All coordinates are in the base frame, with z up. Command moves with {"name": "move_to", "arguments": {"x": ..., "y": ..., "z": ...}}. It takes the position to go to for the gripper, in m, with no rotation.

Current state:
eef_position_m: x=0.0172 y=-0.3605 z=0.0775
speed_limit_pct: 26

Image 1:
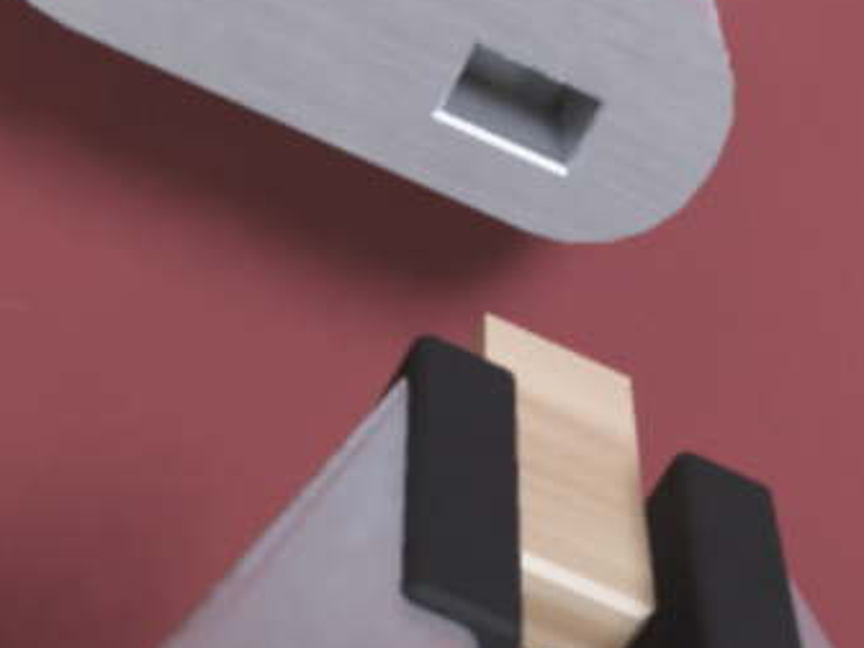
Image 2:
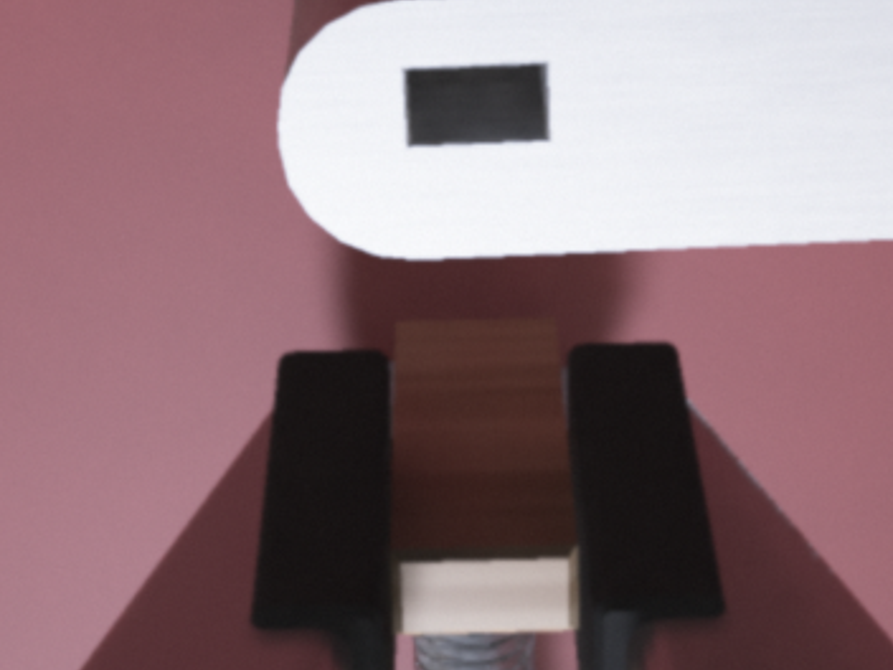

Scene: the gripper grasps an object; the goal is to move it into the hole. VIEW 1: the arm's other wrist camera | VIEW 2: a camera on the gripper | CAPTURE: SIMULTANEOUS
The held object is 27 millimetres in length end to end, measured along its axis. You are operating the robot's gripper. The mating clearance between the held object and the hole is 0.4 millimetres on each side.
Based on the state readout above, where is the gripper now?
x=0.0172 y=-0.3605 z=0.0775
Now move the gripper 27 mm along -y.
{"name": "move_to", "arguments": {"x": 0.0172, "y": -0.3875, "z": 0.0775}}
